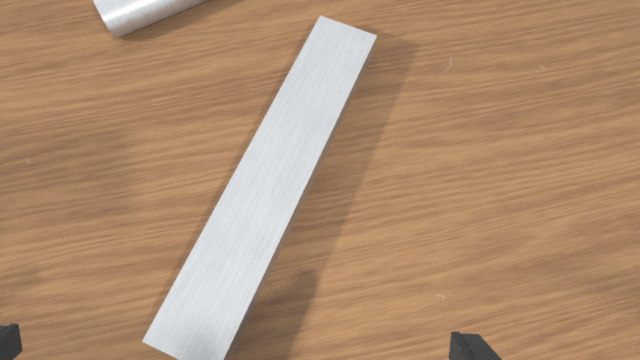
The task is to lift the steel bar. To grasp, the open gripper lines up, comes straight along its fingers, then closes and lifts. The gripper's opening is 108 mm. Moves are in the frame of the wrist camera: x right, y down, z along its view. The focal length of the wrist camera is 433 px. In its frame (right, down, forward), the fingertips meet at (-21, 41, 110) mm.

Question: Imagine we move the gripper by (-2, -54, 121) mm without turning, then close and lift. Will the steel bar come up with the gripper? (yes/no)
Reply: no

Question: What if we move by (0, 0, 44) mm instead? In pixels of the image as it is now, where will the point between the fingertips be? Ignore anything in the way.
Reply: (258, 294)

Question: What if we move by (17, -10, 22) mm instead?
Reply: (305, 279)

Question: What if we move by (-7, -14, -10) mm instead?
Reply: (196, 297)

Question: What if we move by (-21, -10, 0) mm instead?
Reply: (152, 300)

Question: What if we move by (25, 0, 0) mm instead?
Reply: (335, 340)

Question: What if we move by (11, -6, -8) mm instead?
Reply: (275, 328)
